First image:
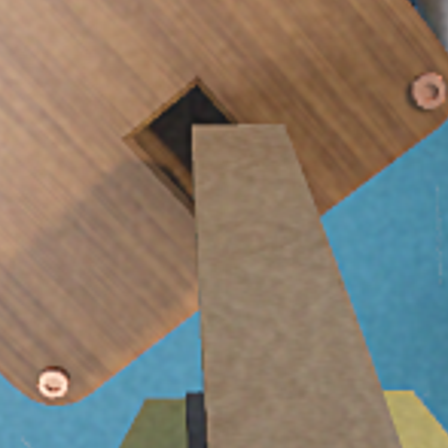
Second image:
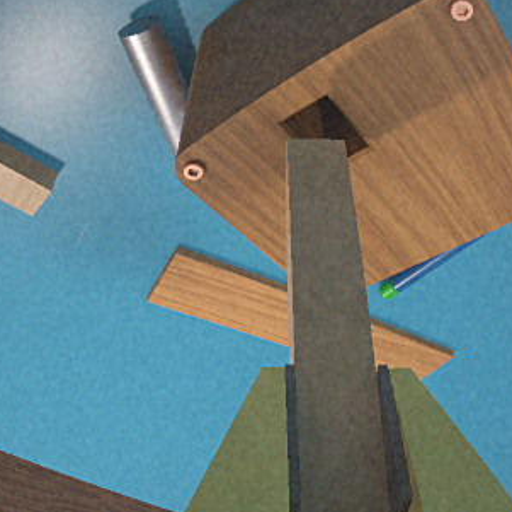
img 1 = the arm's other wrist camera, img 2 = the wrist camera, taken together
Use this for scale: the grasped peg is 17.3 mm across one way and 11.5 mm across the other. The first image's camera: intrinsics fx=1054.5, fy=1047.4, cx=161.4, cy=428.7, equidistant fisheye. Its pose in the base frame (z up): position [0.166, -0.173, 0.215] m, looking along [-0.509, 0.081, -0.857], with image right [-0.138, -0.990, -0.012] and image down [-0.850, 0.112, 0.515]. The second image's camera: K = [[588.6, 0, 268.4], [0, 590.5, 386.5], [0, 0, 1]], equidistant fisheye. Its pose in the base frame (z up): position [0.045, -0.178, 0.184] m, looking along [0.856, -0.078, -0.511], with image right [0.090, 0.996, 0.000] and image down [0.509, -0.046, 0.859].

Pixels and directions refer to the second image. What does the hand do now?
Turn the grasped peg 38 deg anticlockwise, as seen from its back end. Move the grasped peg 3.8 mm to the right and 0.8 mm away from the viewer. Then slide it straight in.
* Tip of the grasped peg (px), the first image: (239, 189)
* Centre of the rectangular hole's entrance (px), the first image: (205, 158)
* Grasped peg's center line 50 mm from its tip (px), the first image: (271, 372)
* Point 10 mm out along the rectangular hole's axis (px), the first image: (207, 179)
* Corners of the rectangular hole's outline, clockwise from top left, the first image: (131, 139), (196, 85), (278, 178), (213, 228)
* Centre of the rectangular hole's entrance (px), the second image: (327, 135)
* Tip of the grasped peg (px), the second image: (313, 172)
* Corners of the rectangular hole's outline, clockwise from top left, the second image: (282, 123), (326, 96), (370, 148), (327, 171)
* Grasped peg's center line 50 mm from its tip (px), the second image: (328, 376)
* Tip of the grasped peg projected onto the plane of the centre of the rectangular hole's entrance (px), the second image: (310, 134)
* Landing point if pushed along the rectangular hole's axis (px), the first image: (233, 159)
